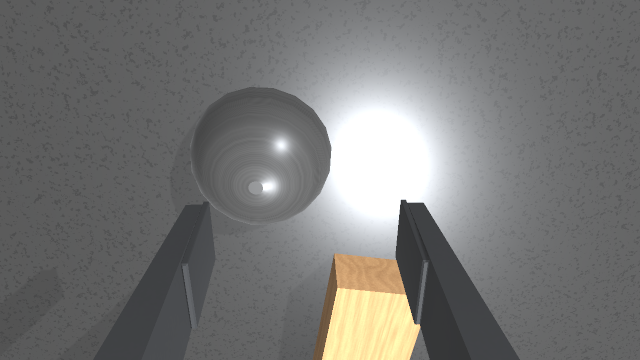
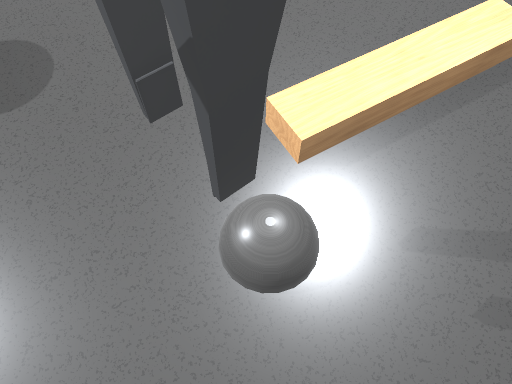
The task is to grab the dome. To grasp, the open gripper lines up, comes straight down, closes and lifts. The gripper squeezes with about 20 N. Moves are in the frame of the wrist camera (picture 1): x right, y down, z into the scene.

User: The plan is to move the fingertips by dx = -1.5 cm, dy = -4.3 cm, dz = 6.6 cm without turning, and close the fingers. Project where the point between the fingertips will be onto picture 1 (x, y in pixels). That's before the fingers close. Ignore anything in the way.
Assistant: (271, 96)

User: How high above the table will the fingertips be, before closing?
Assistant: 2.0 cm

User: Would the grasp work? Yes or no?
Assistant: No
